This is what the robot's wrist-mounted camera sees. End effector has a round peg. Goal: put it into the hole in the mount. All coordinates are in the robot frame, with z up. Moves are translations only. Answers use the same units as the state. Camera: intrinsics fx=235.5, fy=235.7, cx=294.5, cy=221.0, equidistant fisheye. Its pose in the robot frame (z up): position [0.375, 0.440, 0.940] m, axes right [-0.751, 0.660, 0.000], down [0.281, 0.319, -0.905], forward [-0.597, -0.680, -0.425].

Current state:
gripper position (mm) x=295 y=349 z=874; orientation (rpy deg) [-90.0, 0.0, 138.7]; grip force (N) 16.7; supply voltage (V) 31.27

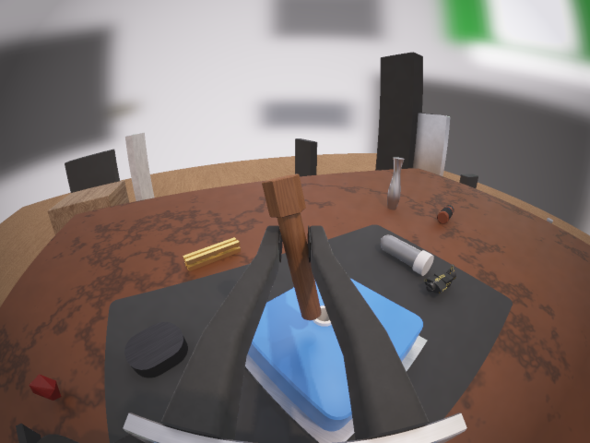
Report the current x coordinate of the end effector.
295 mm
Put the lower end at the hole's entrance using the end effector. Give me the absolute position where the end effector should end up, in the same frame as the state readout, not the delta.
x=279 y=346 z=861
